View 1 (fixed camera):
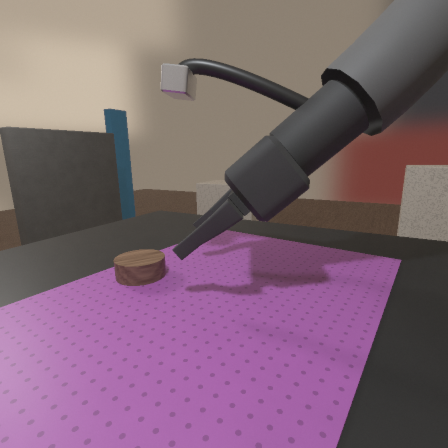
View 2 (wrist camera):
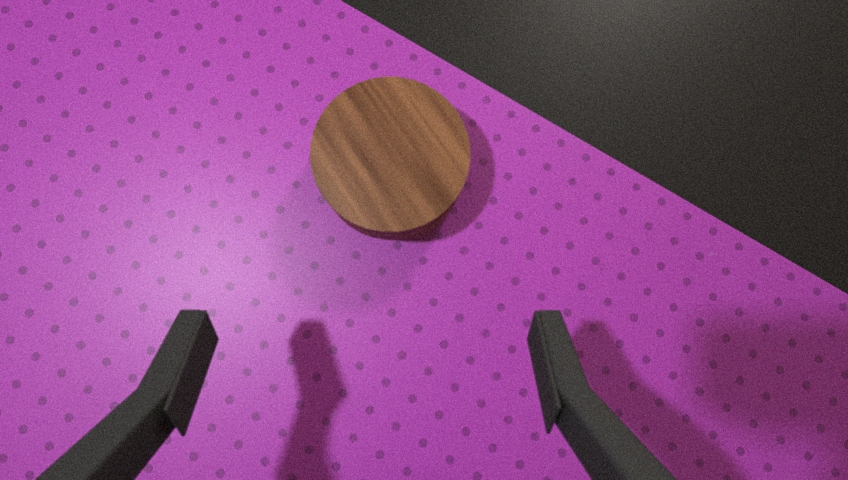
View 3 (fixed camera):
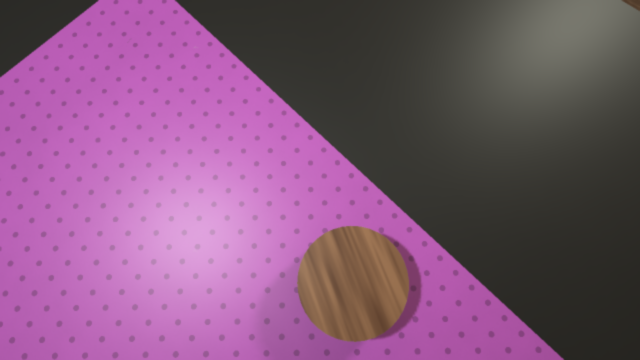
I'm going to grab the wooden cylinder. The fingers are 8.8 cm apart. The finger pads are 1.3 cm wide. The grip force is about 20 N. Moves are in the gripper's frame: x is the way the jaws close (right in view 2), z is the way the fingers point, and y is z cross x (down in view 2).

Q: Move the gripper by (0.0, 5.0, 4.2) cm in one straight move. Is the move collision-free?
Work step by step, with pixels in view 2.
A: Path of the gripper's tip: (373, 324) to (384, 318)
Height above the table: 4.4 cm to -2.1 cm
After 4.0 cm, a finger hits the table at (506, 331).
Answer: No.

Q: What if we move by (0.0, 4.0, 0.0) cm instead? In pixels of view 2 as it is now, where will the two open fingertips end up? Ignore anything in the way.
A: (245, 399) and (510, 398)

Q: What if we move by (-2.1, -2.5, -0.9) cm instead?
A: (78, 287) and (466, 288)

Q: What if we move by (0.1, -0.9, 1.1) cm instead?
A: (218, 274) and (531, 275)

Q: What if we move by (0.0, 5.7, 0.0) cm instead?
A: (255, 423) and (503, 422)
